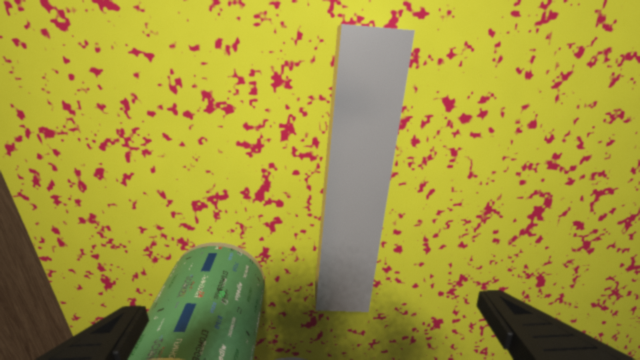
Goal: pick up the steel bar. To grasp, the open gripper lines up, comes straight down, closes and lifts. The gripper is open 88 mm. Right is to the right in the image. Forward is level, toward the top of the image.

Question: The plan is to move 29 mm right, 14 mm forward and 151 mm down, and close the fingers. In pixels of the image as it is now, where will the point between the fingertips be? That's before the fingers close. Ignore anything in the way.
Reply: [353, 123]

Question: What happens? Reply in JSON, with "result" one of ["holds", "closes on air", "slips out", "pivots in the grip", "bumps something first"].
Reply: {"result": "pivots in the grip"}

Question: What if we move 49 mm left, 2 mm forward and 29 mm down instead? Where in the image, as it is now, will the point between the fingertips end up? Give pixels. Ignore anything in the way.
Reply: [168, 241]
